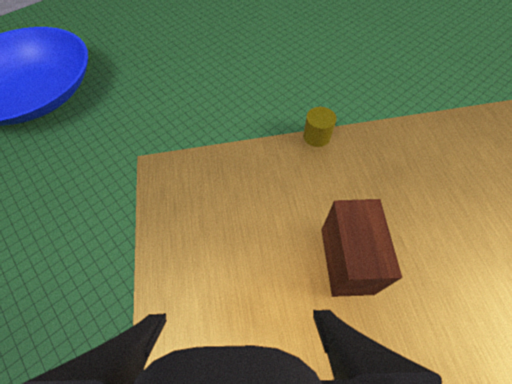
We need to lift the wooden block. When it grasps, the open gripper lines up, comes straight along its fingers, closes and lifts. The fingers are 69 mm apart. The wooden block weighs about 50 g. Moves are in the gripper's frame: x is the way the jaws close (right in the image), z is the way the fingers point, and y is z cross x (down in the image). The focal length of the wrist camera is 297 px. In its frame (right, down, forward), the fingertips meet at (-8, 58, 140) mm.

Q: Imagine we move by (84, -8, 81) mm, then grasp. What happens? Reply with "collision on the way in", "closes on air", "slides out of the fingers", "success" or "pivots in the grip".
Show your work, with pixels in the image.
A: Open fingertips: (311, 241) and (405, 238)
Their height above the table: 20 mm
Way in: clear.
The fingers overlap it by 40 mm from their tips.
Width at the pads: 31 mm
Once gripped, the pads press on it head-on.
Weight: about 50 g
Center of mass: (355, 249)
The pads can hold that.
Answer: success
